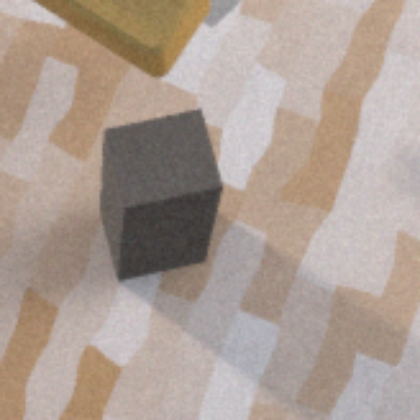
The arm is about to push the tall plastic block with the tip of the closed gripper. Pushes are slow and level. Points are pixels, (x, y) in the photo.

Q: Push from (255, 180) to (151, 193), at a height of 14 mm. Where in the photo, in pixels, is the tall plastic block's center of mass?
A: (157, 199)

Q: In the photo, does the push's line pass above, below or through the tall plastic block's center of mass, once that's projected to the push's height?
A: Above it

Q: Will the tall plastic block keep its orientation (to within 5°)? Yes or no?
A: No
